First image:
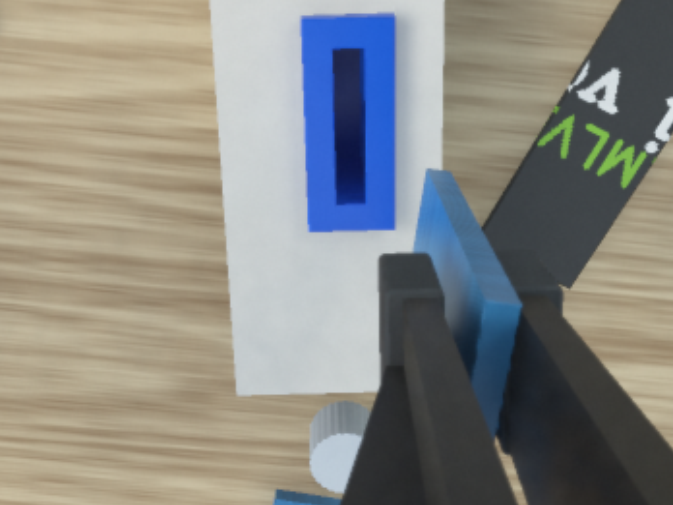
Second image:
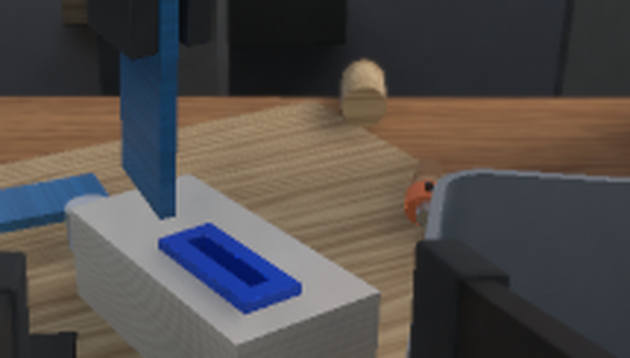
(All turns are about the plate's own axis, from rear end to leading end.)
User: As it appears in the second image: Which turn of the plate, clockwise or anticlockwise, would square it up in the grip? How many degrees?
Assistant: 9.4° anticlockwise
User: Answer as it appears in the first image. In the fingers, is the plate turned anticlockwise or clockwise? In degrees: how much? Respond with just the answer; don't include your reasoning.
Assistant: 9.4° clockwise
